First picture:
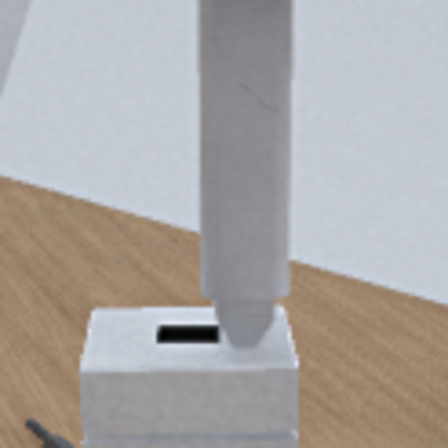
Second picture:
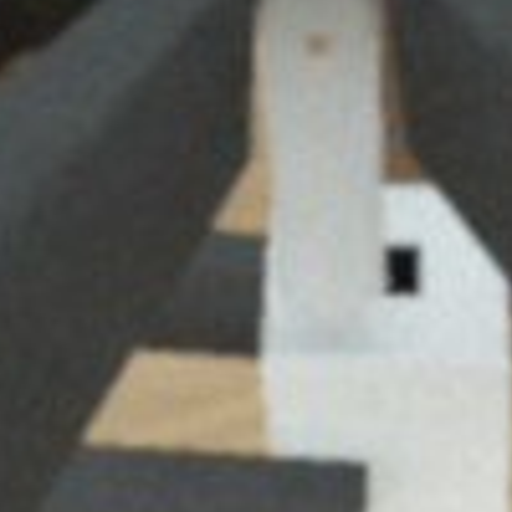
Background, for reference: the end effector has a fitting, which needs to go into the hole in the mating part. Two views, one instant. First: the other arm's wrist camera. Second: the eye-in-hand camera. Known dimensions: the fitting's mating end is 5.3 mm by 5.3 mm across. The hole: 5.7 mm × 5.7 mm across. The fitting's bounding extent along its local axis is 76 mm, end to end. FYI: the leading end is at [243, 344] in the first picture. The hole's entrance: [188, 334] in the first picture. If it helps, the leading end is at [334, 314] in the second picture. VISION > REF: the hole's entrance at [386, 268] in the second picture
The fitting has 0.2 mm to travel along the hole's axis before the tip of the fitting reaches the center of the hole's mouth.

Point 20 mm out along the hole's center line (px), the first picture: [185, 122]
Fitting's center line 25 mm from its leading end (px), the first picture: [244, 67]
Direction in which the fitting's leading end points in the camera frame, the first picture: [0.02, 0.92, 0.39]
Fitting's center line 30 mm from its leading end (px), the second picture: [319, 31]
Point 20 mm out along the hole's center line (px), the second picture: [380, 88]
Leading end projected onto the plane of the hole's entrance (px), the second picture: [334, 315]
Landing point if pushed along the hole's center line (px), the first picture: [243, 346]
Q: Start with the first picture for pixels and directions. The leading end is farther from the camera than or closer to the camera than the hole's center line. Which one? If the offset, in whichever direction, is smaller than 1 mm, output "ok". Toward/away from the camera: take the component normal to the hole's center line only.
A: Closer
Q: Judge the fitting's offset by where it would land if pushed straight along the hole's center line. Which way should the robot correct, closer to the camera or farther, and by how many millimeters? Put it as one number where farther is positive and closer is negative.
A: +4.0 mm
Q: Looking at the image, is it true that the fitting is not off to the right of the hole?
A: No
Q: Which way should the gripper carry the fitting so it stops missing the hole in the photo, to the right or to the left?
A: It should carry it to the left.
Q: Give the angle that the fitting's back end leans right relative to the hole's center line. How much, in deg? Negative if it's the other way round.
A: 0.0
